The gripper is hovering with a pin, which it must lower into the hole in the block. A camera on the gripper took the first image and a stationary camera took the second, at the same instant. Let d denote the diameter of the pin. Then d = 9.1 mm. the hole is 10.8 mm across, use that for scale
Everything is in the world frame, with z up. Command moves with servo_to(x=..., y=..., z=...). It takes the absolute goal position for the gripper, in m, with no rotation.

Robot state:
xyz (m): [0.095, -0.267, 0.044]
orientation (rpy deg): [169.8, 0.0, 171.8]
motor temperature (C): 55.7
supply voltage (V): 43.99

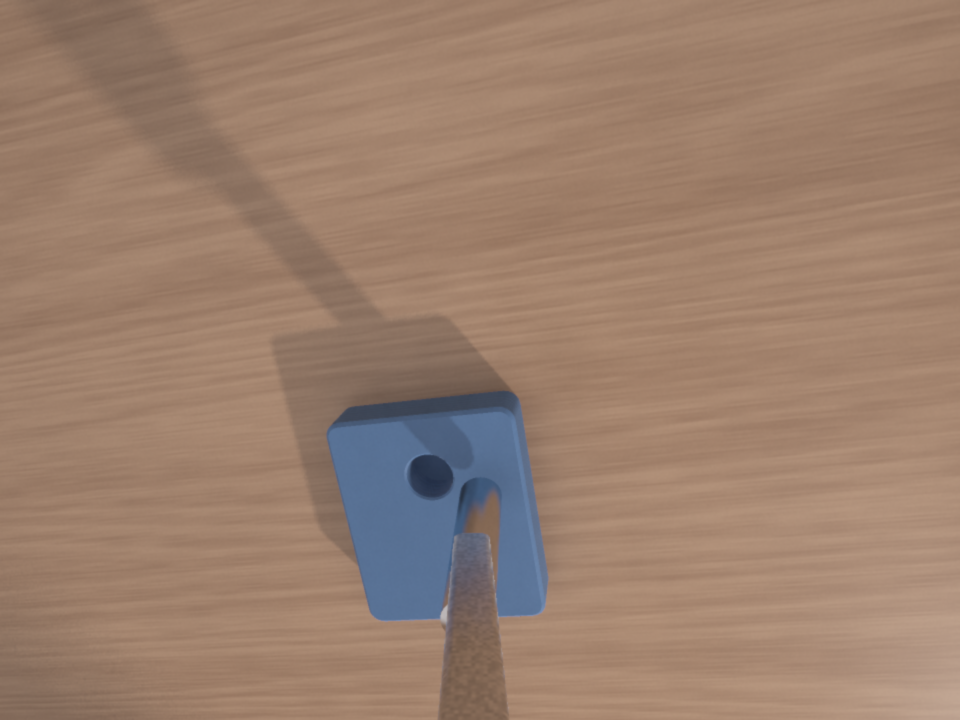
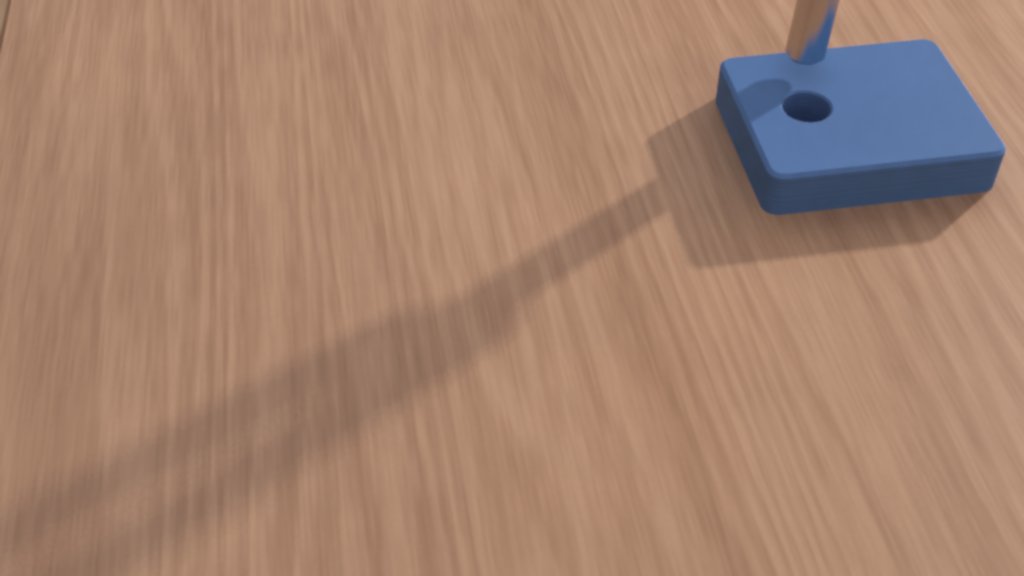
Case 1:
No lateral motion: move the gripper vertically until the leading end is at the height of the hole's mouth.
servo_to(x=0.095, y=-0.267, z=0.040)
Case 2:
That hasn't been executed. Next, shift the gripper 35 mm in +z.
servo_to(x=0.095, y=-0.267, z=0.079)
